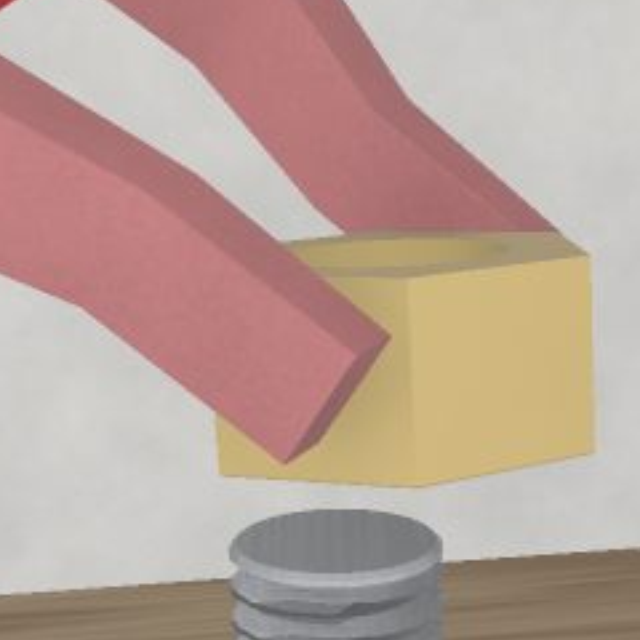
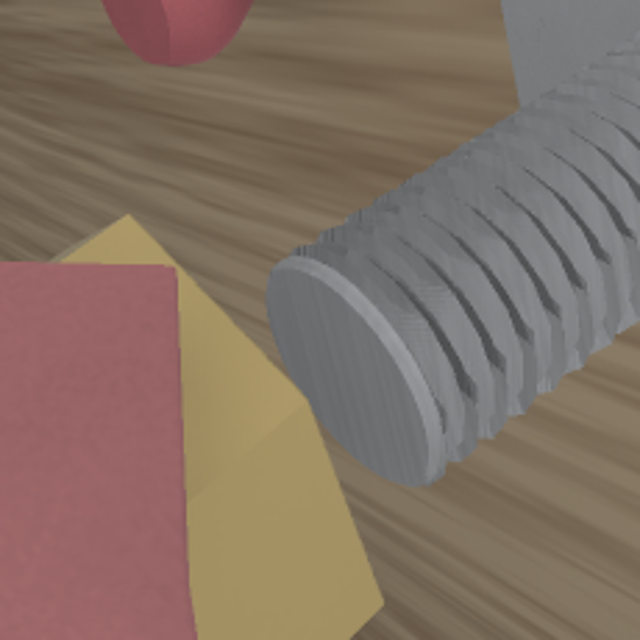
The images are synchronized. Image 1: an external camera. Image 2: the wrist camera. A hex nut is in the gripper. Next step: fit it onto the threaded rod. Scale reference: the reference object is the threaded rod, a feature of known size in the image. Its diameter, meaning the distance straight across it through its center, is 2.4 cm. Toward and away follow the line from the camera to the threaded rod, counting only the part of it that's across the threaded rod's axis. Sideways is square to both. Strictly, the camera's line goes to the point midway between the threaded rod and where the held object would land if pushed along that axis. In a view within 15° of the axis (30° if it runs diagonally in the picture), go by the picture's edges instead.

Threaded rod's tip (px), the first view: (336, 539)
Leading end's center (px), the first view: (401, 443)
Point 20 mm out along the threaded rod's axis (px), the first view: (333, 359)
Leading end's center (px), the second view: (209, 404)
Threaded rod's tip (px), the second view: (341, 374)
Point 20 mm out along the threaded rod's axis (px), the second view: (167, 496)
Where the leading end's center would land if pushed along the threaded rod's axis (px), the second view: (294, 346)
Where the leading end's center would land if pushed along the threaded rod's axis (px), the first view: (402, 536)

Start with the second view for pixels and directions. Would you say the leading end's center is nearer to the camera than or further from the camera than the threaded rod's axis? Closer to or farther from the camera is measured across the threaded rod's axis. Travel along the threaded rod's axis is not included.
Further

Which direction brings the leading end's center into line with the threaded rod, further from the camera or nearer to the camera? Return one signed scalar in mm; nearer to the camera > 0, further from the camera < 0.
6

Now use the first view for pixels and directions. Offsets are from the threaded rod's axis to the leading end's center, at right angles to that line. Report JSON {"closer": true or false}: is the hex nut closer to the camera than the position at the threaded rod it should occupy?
{"closer": false}

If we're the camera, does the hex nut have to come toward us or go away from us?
toward us
